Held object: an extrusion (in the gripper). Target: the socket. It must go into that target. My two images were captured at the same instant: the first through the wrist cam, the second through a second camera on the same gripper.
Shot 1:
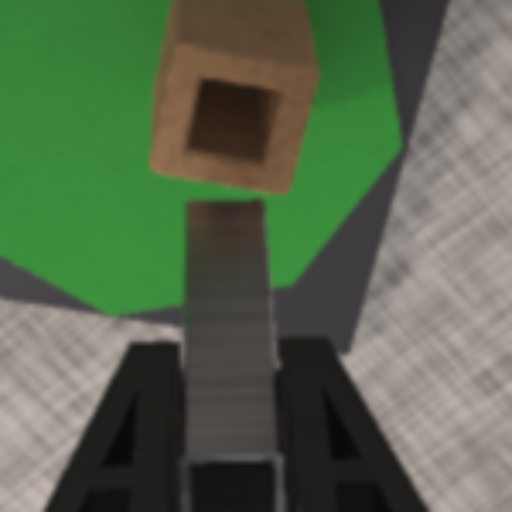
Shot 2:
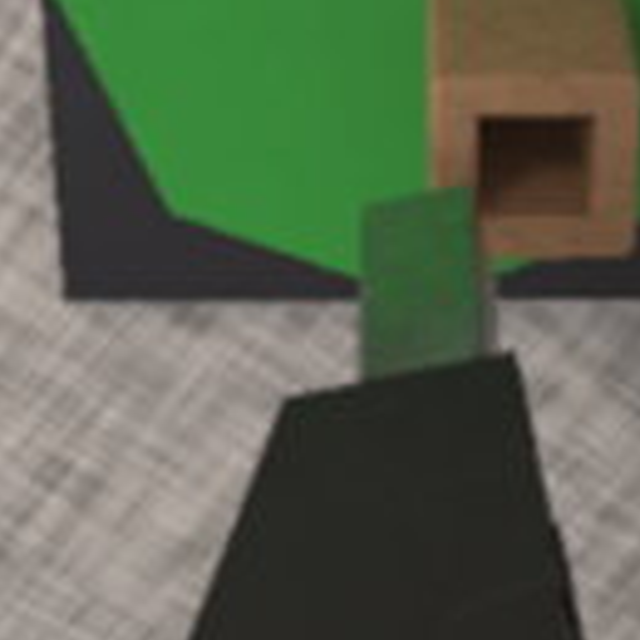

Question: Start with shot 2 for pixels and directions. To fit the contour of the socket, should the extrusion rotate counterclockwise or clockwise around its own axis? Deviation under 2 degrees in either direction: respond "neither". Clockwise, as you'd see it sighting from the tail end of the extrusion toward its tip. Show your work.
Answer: Across its tip, its midline runs from (371, 255) to (484, 231)
Matched to the socket, that would run from (370, 243) to (486, 242)
So it's rolled about 13° counterclockwise
Answer: Clockwise

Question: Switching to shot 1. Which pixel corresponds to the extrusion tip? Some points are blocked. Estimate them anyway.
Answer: (225, 235)

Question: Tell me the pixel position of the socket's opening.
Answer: (233, 122)

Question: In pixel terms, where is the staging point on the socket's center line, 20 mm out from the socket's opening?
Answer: (238, 195)

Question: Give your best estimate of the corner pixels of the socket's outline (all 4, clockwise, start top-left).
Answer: (201, 78), (282, 92), (265, 165), (185, 151)

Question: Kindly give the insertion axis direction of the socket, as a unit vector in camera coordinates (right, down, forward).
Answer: [-0.04, -0.46, 0.89]

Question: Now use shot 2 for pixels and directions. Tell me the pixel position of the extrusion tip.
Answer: (428, 243)

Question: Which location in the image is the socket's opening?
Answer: (535, 170)

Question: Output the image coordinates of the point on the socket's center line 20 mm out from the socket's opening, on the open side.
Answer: (548, 283)

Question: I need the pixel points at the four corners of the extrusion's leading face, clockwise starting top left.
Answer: (358, 205), (472, 181), (497, 280), (385, 303)

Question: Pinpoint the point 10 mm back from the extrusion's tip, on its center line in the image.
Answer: (430, 302)

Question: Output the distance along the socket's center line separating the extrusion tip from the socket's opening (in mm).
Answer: 11.9 mm

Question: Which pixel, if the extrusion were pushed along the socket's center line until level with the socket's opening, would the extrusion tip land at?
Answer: (426, 177)

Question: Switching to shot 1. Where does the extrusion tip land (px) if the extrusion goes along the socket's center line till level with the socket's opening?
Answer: (223, 190)
